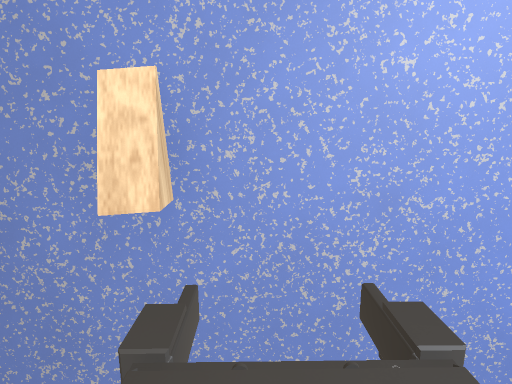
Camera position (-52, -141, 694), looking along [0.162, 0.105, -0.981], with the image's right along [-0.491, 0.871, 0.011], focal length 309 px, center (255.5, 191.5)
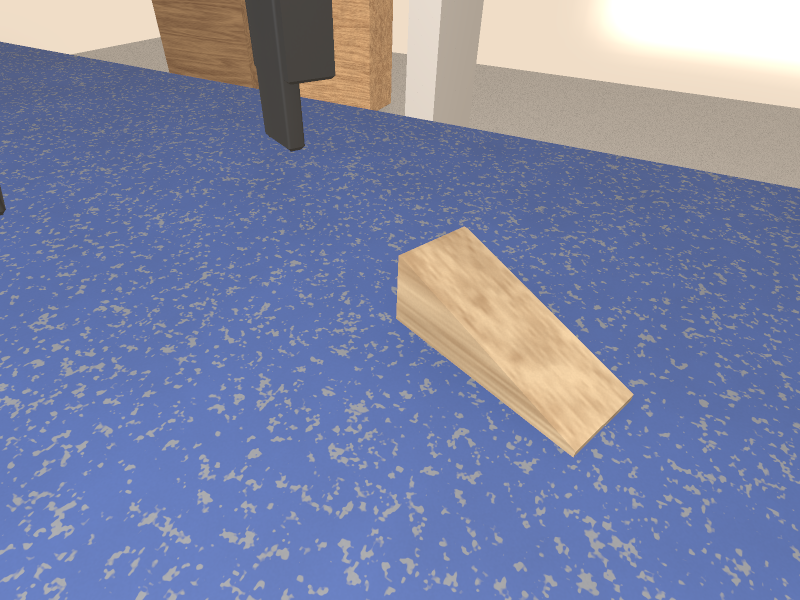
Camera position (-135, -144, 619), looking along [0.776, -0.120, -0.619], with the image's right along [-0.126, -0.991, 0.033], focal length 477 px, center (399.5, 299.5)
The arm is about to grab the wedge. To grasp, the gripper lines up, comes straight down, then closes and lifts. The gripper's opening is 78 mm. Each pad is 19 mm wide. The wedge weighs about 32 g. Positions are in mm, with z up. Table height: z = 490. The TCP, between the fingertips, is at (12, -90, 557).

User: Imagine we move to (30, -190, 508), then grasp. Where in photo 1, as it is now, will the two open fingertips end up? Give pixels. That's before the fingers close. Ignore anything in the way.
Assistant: (55, 209) and (182, 208)

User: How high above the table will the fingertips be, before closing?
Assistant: 18 mm

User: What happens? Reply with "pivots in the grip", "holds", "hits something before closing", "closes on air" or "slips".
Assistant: holds

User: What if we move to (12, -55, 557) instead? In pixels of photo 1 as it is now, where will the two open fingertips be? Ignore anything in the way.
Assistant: (262, 332) and (418, 330)

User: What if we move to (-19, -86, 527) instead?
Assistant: (241, 232) and (378, 231)
